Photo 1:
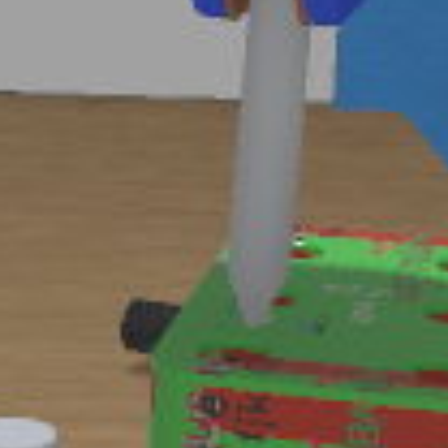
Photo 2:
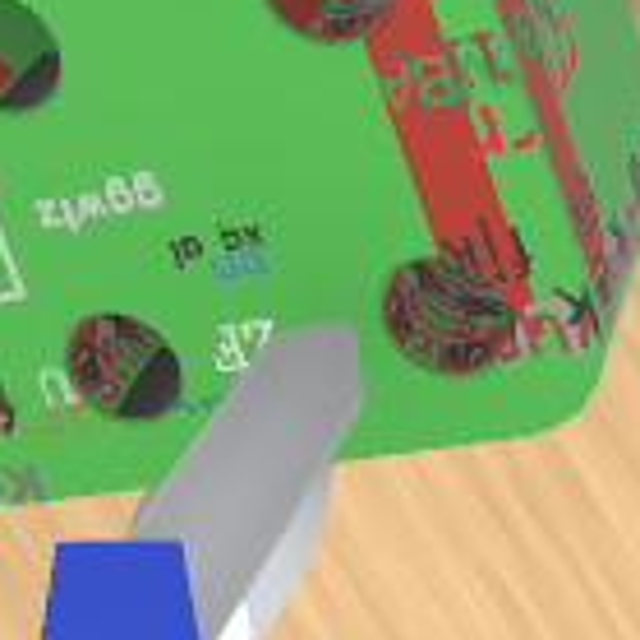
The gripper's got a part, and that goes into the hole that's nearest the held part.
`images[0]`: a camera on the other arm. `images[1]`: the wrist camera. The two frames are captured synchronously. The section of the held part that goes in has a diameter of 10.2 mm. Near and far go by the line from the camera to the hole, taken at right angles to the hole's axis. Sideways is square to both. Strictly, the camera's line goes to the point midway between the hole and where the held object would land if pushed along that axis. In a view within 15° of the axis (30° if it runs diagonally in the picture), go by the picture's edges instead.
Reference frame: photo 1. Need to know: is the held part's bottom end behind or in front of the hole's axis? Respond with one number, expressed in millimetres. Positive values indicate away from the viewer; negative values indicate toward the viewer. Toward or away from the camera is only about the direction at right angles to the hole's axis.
8.7
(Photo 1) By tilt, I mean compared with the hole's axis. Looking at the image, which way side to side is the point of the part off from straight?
Left
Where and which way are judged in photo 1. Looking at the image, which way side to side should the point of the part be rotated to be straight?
Right
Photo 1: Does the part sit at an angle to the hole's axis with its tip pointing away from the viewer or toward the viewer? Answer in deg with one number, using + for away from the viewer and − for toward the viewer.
-3
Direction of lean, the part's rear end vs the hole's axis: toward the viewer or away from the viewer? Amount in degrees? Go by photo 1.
Away, 3 deg
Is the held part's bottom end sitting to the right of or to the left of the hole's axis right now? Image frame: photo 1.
Right
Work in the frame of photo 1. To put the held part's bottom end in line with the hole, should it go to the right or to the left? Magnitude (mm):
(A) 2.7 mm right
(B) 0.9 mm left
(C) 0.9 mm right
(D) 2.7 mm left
D
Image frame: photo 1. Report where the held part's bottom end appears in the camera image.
(252,325)
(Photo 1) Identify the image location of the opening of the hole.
(234,349)
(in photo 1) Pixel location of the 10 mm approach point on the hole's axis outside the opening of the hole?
(237,290)
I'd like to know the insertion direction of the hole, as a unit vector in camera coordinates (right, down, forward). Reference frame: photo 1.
[-0.04, 0.97, 0.26]
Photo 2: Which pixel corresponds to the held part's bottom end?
(342,331)
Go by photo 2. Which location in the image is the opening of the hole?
(442,321)
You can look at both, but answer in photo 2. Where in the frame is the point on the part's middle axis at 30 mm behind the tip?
(220,514)
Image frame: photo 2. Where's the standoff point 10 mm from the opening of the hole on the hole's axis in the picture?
(415,379)
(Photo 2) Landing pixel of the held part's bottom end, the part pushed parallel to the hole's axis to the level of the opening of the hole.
(346,322)
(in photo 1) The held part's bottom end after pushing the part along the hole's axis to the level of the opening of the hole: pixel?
(252,334)
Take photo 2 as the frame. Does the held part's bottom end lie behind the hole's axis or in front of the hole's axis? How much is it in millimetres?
Behind, 5.0 mm
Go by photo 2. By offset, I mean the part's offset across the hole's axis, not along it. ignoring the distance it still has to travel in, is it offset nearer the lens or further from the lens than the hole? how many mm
further from the lens, 5.0 mm
